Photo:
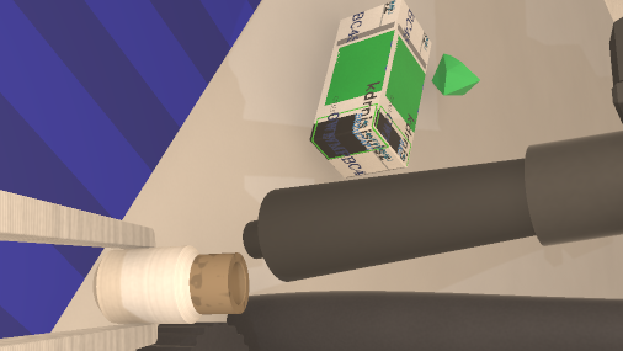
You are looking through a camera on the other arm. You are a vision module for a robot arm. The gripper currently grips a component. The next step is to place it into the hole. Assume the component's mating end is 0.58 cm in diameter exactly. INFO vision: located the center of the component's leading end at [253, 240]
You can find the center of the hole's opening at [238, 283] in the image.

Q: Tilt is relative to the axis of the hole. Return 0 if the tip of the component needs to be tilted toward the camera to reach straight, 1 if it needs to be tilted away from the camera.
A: 0

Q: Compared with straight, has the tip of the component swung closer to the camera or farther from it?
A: farther

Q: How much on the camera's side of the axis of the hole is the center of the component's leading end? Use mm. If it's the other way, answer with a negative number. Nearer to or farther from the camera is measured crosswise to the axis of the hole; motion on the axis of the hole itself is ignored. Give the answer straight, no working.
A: 1.8

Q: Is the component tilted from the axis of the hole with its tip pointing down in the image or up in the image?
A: Down

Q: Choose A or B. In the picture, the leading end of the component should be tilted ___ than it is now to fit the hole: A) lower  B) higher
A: B
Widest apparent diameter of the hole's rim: 42 px
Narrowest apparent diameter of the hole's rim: 15 px
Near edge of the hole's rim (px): [231, 284]
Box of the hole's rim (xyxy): [231, 262, 246, 304]
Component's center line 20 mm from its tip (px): [379, 220]
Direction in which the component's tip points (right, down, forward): [-0.75, 0.11, 0.65]
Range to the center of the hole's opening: 10.7 cm
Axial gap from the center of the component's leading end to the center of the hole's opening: 3.2 mm
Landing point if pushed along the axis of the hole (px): [233, 241]
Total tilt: 15 degrees
